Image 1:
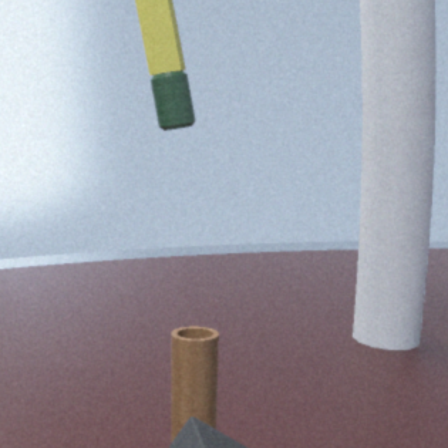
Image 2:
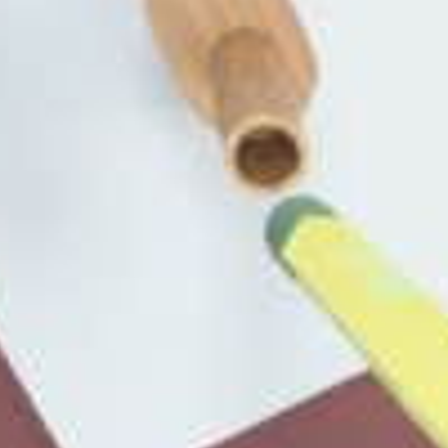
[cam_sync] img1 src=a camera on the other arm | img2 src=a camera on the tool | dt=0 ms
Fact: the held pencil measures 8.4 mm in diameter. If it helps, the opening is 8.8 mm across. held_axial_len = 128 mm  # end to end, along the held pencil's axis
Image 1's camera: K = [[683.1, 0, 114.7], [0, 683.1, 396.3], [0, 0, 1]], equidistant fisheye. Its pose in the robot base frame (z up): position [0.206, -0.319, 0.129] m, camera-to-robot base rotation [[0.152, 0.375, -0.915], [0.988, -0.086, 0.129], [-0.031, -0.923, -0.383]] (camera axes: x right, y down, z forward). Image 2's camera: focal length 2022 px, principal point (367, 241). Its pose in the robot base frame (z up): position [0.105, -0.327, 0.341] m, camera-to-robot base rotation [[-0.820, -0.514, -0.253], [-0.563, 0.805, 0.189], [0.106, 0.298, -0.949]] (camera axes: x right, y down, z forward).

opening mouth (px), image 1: (195, 333)
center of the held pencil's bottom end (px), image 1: (178, 128)
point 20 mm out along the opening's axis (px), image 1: (195, 251)
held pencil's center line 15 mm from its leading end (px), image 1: (166, 63)
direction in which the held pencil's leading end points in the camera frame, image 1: [0.18, 0.90, 0.39]
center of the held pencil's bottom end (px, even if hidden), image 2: (300, 231)
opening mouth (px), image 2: (266, 156)
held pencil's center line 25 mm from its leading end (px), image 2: (343, 274)
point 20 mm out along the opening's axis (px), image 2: (276, 198)
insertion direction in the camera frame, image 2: [-0.11, -0.30, 0.95]
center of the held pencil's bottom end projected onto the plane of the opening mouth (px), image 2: (272, 123)
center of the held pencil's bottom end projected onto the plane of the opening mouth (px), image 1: (179, 336)

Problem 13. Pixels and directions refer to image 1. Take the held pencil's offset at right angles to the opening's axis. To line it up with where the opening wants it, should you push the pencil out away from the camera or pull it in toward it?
Push out

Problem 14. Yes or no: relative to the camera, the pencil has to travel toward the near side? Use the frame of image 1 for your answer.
No

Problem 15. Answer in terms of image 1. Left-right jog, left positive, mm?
-3.6 mm

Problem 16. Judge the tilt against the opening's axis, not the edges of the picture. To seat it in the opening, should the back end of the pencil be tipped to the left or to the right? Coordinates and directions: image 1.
right

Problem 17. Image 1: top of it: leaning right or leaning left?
left

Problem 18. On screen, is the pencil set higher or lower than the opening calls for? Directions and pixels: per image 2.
higher

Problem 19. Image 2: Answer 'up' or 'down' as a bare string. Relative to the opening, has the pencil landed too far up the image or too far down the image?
up

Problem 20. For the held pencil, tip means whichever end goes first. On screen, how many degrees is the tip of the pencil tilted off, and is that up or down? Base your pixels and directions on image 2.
7°, down
